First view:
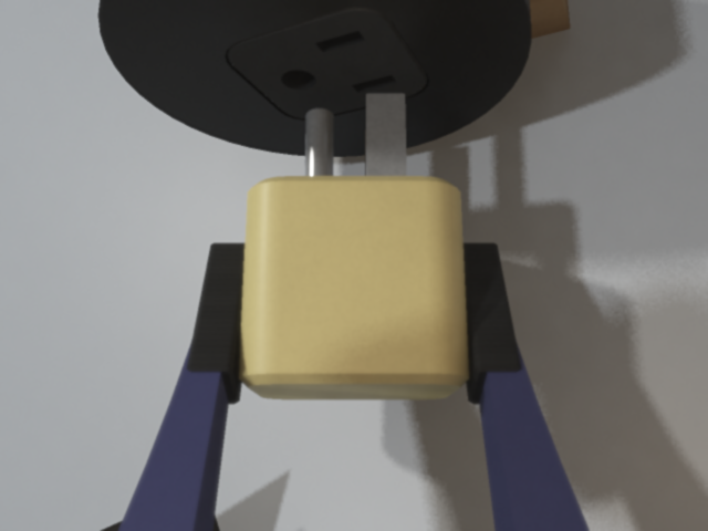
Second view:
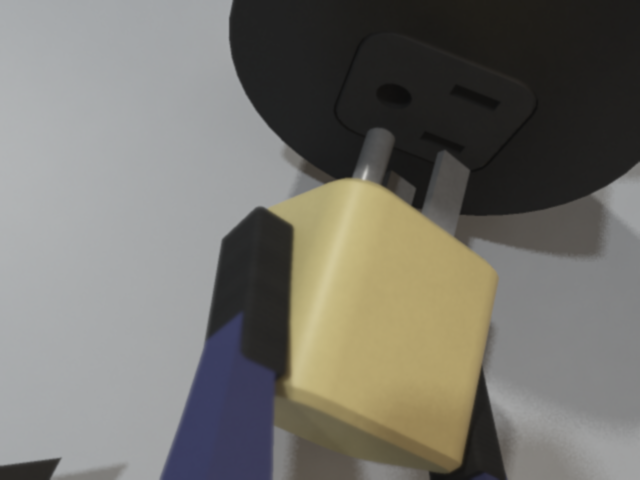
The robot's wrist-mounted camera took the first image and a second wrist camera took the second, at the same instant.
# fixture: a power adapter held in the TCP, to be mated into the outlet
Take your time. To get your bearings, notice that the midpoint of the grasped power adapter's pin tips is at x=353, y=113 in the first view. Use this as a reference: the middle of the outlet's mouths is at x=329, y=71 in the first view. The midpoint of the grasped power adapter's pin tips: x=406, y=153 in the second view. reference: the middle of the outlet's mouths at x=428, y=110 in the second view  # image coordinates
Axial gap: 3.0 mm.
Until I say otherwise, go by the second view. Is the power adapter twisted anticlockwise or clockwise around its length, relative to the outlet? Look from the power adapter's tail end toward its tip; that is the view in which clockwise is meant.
Clockwise
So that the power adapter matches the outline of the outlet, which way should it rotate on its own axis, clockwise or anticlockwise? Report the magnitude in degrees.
Anticlockwise, 26°
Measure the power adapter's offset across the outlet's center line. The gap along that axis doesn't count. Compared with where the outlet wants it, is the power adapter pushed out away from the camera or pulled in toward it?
Pushed out
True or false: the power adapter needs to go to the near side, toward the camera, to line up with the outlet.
True
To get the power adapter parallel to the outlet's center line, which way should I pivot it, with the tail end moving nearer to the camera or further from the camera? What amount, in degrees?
Nearer, 2°
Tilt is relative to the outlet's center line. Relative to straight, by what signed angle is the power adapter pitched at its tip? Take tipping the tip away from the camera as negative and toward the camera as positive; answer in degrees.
+2°
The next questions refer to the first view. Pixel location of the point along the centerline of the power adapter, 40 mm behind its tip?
x=353, y=343
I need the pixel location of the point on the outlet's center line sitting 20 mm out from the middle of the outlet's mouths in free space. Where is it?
x=326, y=183
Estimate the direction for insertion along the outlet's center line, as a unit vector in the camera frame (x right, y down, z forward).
[0.01, -0.95, 0.31]
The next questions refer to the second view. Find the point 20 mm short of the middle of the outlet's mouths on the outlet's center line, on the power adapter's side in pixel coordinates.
x=398, y=215
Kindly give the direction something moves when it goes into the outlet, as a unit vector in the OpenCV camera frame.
[0.29, -0.85, 0.44]
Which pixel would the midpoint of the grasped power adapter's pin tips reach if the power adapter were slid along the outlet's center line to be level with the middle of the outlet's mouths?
x=410, y=140
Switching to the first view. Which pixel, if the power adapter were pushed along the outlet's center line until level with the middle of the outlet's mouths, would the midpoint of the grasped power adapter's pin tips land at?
x=354, y=97
